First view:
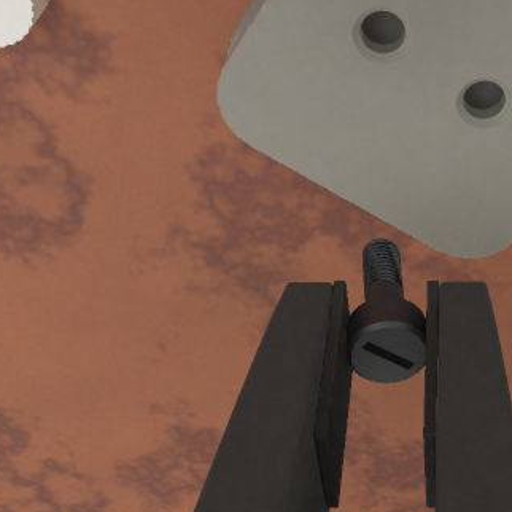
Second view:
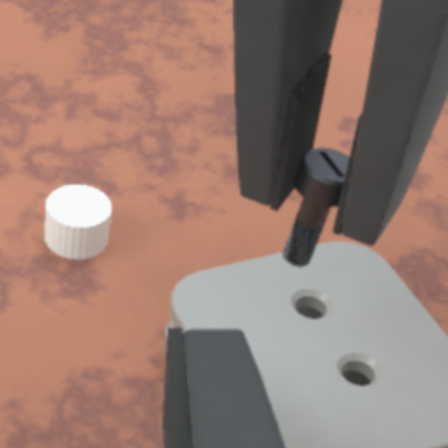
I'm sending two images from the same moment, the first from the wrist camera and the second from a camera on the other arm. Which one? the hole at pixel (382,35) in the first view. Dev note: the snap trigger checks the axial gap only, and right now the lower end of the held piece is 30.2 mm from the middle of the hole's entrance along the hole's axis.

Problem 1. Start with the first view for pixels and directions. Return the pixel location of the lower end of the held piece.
(380, 253)
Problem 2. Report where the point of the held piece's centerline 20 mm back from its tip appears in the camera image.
(387, 337)
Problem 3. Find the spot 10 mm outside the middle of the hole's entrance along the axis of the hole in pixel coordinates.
(381, 64)
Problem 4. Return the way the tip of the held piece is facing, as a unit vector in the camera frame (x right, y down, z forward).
[-0.11, -0.62, 0.78]
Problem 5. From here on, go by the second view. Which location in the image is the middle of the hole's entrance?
(312, 303)
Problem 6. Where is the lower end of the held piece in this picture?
(296, 257)
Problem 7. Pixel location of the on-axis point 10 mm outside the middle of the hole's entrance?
(321, 272)
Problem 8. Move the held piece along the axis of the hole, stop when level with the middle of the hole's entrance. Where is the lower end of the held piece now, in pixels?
(269, 358)
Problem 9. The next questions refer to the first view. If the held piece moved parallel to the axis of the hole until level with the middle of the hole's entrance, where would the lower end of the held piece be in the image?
(384, 147)
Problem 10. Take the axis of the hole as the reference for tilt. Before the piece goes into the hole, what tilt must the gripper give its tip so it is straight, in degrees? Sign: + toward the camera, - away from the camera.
+3.4°
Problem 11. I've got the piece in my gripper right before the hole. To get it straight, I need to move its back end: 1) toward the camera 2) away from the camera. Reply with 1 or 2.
2
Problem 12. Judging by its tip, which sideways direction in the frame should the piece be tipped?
Right
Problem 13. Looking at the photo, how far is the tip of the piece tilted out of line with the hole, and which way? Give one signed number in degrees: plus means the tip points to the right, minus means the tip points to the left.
-3.6°
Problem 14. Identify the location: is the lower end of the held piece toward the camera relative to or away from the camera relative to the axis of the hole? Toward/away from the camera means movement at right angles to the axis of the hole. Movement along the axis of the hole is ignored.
Away
